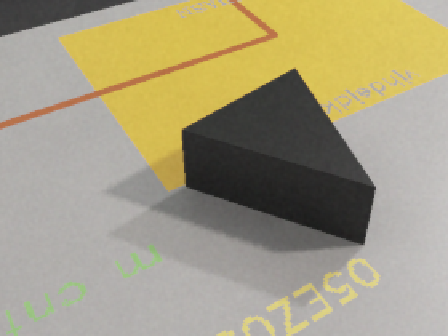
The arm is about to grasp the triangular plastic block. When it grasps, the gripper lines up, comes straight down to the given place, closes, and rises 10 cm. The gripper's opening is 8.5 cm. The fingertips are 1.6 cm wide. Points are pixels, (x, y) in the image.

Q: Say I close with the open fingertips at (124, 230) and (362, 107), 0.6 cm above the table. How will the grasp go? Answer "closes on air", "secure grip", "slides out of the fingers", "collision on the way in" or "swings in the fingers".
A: secure grip
